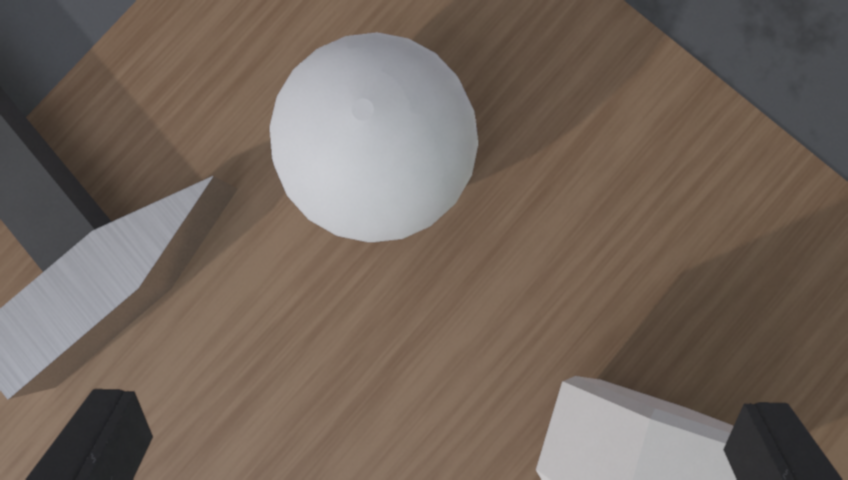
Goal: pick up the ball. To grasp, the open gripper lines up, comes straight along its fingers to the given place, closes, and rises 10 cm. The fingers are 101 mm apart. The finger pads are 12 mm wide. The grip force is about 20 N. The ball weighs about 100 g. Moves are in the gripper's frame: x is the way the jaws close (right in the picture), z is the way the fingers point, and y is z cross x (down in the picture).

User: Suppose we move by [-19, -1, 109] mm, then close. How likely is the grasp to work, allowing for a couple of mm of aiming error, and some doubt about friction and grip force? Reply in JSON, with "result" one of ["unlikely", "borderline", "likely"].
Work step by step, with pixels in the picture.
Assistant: Open fingertips: [224, 138] and [539, 141]
Their height above the table: 47 mm
Way in: clear.
The fingers overlap it by 24 mm from their tips.
Width at the pads: 64 mm
Once gripped, the pads press on it about 15° from head-on.
Weight: about 100 g
Center of mass: [375, 140]
The pads can hold that.
Answer: {"result": "likely"}

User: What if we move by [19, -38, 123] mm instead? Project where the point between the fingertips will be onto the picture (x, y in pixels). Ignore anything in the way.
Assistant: [504, 8]

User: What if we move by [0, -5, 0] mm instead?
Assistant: [435, 401]

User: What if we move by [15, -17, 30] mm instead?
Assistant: [515, 238]

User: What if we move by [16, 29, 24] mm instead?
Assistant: [506, 418]
